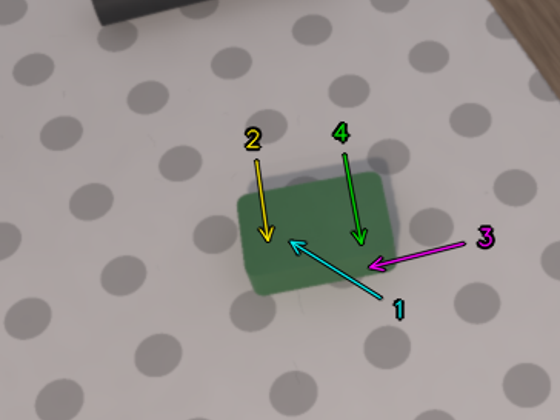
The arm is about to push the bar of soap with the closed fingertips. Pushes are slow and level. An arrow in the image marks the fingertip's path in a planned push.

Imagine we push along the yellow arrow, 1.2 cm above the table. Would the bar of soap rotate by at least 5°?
Yes
